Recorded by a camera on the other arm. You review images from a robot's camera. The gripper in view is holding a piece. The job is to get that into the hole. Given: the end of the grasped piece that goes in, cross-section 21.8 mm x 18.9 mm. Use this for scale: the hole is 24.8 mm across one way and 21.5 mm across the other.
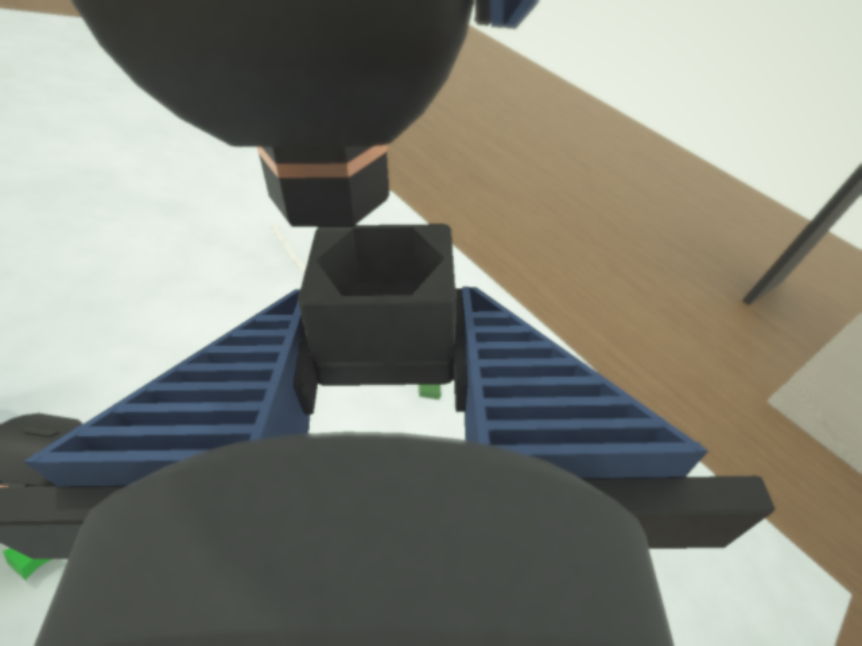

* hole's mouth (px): [380, 259]
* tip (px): [329, 201]
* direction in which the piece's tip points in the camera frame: [0.01, 0.75, 0.66]
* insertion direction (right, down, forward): [0.01, 0.72, 0.69]
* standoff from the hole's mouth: 11 mm
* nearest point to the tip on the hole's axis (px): [375, 208]
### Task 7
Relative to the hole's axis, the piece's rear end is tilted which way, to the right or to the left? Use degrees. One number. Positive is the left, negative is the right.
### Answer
0
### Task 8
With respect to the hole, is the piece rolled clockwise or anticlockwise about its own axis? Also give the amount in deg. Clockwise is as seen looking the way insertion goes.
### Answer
0°
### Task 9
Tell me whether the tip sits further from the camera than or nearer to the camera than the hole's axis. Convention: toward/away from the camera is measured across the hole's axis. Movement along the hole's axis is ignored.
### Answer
further
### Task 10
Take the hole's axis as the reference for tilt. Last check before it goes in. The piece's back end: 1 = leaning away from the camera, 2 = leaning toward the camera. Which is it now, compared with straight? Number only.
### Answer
1
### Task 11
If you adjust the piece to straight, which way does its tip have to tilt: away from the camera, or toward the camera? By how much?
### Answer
Away from the camera, 2 degrees
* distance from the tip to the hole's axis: 9 mm
